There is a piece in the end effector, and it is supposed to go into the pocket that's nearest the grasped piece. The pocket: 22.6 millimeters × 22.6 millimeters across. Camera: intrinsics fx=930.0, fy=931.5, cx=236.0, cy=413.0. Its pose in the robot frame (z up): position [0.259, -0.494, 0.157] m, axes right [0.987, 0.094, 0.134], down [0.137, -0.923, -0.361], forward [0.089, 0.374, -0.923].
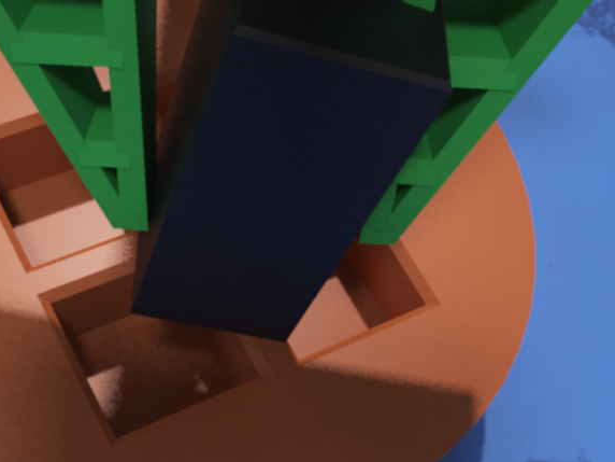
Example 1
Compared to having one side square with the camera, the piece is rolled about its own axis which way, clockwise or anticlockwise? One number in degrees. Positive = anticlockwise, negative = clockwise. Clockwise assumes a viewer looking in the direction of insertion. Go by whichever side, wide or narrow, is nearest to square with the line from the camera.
18
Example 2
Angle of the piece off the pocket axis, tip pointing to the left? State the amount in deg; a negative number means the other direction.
8
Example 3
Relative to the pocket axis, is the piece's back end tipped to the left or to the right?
right
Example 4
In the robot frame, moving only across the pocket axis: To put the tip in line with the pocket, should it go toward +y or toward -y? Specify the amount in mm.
-y, 5 mm
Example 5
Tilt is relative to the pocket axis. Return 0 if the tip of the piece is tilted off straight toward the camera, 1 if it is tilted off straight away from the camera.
0
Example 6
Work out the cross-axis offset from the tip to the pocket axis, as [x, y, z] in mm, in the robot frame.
[-6.1, -5.3, 0.0]
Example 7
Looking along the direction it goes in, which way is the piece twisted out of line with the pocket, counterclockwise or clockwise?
It's twisted 31° clockwise out of line.
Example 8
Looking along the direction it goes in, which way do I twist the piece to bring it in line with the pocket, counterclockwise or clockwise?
Twist it 31° counterclockwise.
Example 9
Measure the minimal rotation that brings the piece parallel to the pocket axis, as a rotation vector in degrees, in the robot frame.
[6, -8, 0]
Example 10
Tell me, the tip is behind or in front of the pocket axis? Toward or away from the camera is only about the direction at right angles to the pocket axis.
behind
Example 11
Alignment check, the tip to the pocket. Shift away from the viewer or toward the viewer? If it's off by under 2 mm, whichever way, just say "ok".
toward
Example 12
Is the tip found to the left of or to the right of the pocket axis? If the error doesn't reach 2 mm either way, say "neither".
right
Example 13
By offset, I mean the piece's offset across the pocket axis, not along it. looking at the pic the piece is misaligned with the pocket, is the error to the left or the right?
to the right
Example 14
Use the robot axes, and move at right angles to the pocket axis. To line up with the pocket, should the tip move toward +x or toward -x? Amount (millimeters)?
-x, 6 mm
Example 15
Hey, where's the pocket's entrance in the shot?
(155, 335)
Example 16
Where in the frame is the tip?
(211, 265)
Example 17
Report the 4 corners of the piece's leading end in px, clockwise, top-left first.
(146, 193), (281, 222), (279, 340), (134, 313)
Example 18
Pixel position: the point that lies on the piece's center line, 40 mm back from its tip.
(321, 28)
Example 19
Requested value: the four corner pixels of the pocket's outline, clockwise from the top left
(49, 299), (191, 245), (261, 372), (116, 435)
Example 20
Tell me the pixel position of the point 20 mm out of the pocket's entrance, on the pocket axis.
(164, 264)
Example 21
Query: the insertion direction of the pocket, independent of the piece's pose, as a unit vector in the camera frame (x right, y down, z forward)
[-0.13, 0.36, 0.92]
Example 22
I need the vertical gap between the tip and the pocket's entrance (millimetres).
12 mm
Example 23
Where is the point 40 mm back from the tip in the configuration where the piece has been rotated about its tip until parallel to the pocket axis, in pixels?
(258, 46)
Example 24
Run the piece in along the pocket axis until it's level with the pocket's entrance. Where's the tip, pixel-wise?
(202, 309)
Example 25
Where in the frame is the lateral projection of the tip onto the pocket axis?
(160, 293)
